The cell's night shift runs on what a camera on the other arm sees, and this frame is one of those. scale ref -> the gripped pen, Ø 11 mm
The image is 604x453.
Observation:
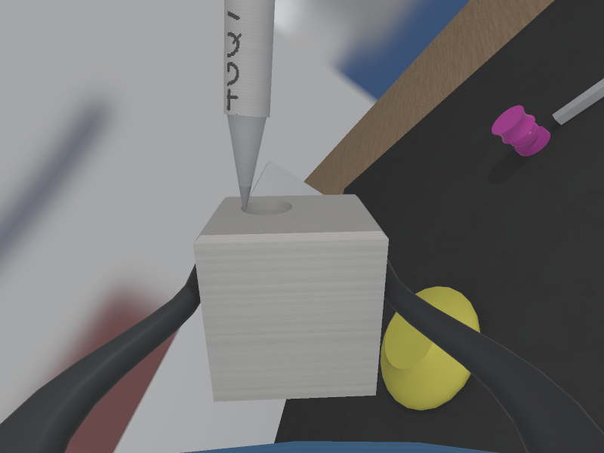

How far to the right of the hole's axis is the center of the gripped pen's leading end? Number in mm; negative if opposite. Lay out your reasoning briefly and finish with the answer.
Leading end at (244, 206), hole at (266, 207)
Gap along the axis ≈ 0.2 mm
Pushed straight in, it lands at (244, 207)
Its miss has a component of 22.1 px left
Scale that way ≈ 3.84 px/mm
Offset = 22.1 / 3.84 = 5.8 mm
Final answer: -5.8
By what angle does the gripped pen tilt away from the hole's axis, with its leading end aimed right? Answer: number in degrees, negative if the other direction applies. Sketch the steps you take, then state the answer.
Leading end at (244, 206)
30 mm back along its center line: (247, 83)
If it were straight, that would be at (235, 82)
The difference has a component of 12.0 px right
At about 4.34 px/mm, that's 12.0 / 4.34 = 2.8 mm
Its back end leans asin(2.8 / 30) = 5° that way, so its leading end points left
Final answer: -5
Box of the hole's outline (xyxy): [240, 200, 292, 215]
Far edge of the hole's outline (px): (265, 200)
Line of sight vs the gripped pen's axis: 75 degrees
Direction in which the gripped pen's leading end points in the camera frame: [-0.08, 0.95, 0.30]
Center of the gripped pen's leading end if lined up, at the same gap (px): (266, 206)
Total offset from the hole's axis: 5.8 mm
